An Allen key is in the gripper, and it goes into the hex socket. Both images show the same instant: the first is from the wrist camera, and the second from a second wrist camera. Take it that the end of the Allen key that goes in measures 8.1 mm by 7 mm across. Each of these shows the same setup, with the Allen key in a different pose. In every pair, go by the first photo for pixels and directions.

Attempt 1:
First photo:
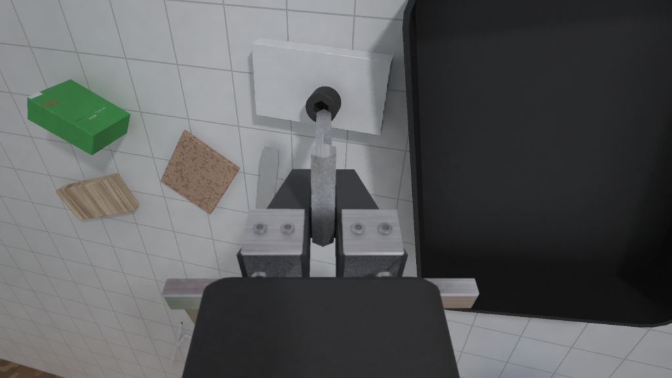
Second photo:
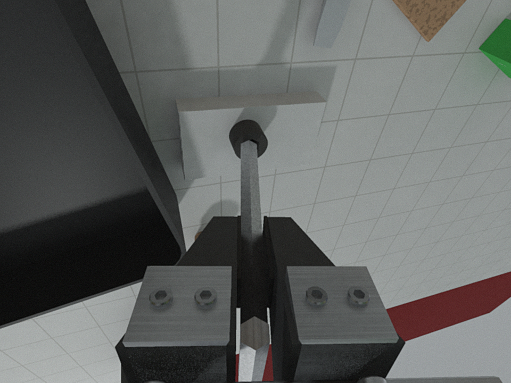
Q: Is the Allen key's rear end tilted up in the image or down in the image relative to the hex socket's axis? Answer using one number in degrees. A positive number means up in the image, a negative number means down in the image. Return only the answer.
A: -2
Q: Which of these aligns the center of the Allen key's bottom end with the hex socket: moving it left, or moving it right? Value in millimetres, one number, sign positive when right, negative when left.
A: -2
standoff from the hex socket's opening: 3 mm

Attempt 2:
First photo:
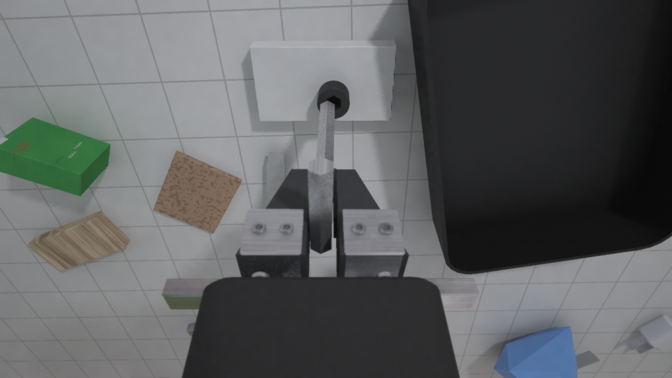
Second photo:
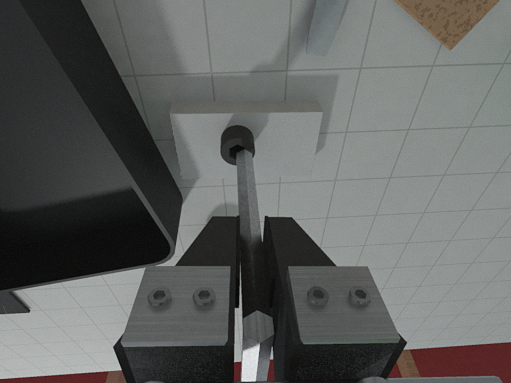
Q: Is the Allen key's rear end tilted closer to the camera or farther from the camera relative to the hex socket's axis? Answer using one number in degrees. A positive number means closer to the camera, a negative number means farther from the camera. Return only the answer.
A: -5
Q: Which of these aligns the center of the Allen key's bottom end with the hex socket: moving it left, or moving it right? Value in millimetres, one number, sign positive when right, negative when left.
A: 3
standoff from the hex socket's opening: 3 mm

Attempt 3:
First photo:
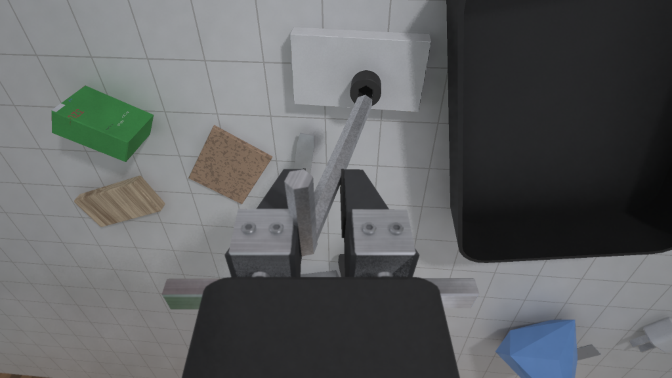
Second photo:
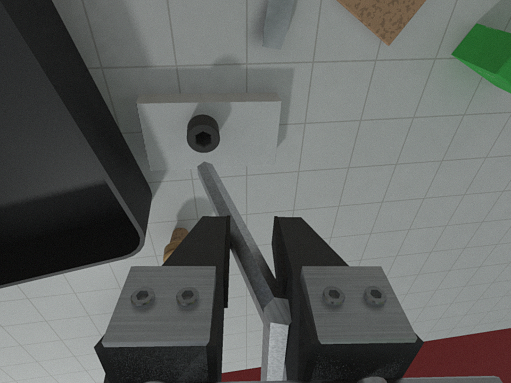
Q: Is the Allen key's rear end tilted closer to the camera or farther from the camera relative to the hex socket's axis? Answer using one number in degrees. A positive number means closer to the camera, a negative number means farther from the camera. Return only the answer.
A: -7
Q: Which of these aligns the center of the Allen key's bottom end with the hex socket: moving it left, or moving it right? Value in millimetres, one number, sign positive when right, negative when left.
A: 0
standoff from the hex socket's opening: 18 mm

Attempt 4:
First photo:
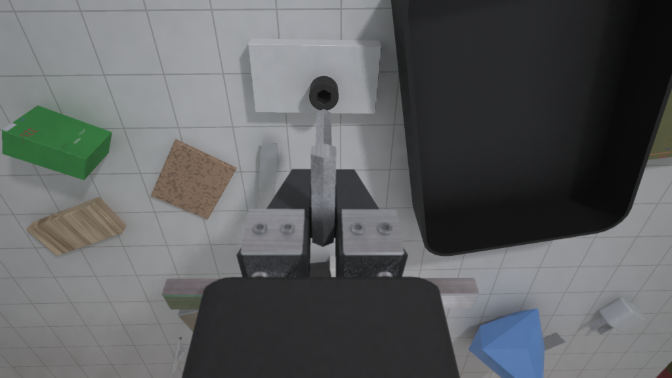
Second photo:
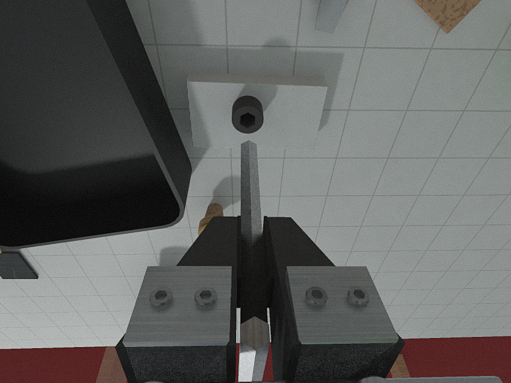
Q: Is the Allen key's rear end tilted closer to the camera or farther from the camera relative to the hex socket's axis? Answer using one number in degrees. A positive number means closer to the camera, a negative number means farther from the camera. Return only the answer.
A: 0
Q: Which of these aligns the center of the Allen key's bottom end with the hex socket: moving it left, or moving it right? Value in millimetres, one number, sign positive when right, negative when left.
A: 0
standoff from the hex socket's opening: 23 mm

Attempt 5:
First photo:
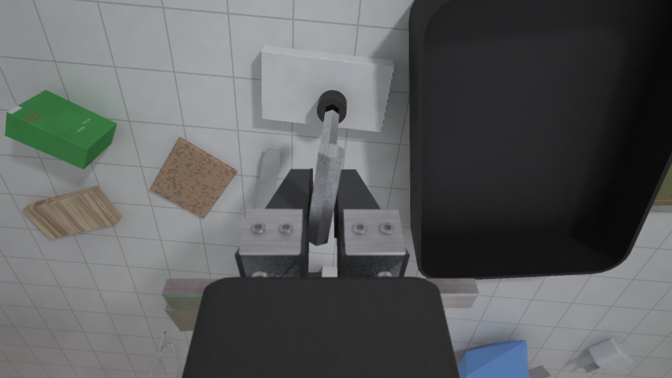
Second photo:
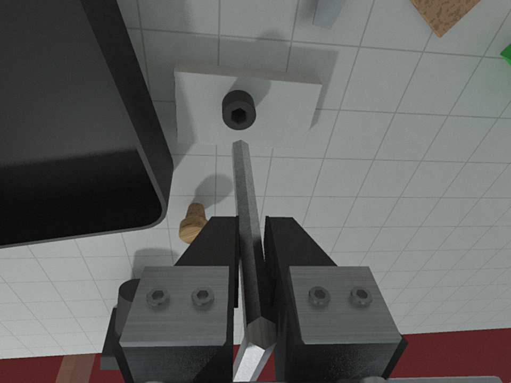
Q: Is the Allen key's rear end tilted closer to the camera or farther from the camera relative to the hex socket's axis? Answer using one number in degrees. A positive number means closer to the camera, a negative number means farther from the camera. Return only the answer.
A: 0
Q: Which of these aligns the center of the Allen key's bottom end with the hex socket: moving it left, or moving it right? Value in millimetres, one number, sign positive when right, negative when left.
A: 0
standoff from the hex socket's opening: 17 mm

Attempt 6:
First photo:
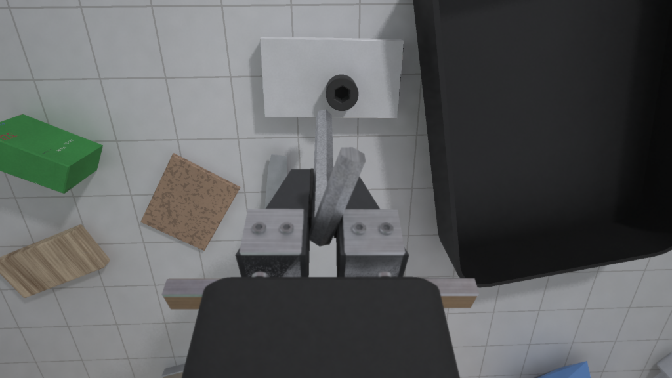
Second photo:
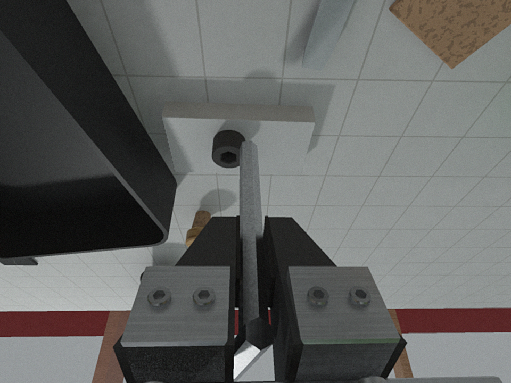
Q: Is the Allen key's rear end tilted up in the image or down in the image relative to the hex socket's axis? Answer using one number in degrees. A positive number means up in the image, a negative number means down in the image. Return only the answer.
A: -11
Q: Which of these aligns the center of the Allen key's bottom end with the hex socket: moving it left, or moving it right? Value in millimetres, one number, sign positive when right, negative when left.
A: 9
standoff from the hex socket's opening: 2 mm
